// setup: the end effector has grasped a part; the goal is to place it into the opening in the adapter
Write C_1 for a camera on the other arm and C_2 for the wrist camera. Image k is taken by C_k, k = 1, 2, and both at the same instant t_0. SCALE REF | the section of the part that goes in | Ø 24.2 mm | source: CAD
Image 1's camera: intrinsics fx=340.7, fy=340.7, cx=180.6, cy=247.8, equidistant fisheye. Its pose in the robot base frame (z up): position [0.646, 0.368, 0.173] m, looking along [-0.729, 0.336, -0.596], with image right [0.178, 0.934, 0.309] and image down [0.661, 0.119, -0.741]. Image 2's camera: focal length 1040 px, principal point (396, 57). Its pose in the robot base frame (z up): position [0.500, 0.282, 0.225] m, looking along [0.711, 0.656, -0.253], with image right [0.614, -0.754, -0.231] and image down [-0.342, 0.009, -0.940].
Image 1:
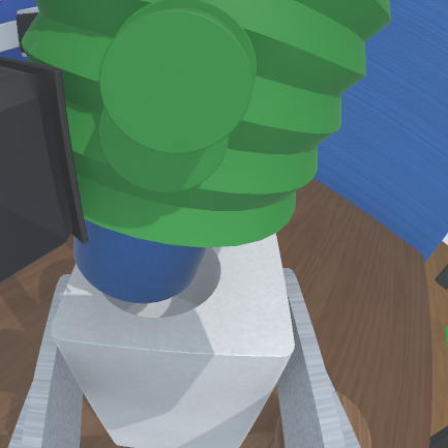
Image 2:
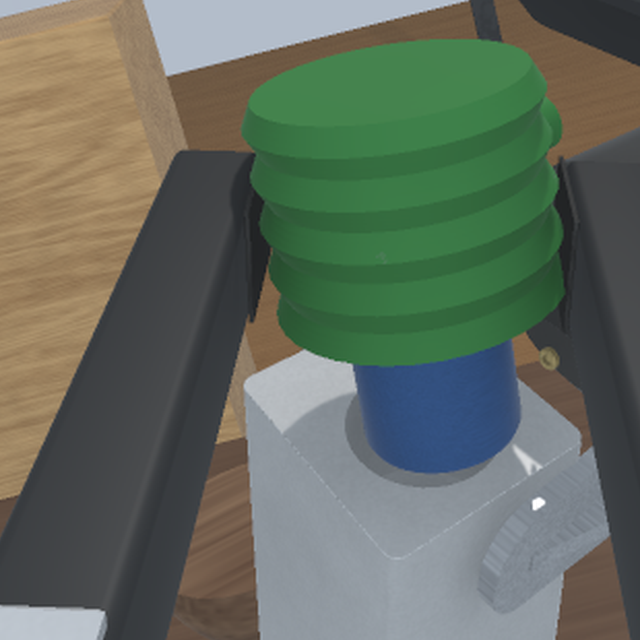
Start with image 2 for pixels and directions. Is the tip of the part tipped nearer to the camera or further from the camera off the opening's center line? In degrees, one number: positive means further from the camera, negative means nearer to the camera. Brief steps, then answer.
If it were straight, the part would be seen about 44° from end-on
It's seen about 56° from end-on
Its tail end leans 56 - 44 = 12° further from the camera, so its tip points nearer to the camera
So: -12
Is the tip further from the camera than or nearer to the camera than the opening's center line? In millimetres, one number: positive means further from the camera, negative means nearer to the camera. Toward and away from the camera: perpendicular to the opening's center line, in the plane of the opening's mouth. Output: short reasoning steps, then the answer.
Image 2: tip at (443, 424), opening at (423, 423)
Image 1: tip at (135, 255), opening at (158, 267)
Let g be the gap along the axis, d the offset away from image 2's camera, and s the offset to the right in image 2
s ≈ 3.1 mm
In image 2 it looks 0.0 mm out along the axis: 0.7 g + 0.72 d - 0.01 s = 0.0
In image 1 it looks 2.5 mm out along the axis: 0.7 g - 0.55 d - 0.45 s = 2.5
Solving: g = 3.2 mm, d = -3.0 mm
So: -3.0
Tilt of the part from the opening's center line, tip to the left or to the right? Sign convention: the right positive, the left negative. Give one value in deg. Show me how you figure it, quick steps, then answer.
Tip at (443, 424)
50 mm back along its center line: (395, 116)
If it were straight, that would be at (457, 144)
The difference has a component of 64.7 px to the left
At about 7.34 px/mm, that's 64.7 / 7.34 = 8.8 mm
Its tail end leans asin(8.8 / 50) = 10° that way, so its tip points to the right
So: 10
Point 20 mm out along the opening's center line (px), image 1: (153, 179)
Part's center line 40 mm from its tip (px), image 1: (193, 42)
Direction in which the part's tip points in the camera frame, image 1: [-0.26, 0.71, 0.66]
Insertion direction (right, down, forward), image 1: [0.00, 0.74, 0.67]
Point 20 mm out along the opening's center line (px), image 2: (427, 324)
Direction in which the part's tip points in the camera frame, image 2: [0.15, 0.96, 0.25]
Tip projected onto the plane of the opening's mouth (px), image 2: (442, 439)
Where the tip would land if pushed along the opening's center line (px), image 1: (136, 266)
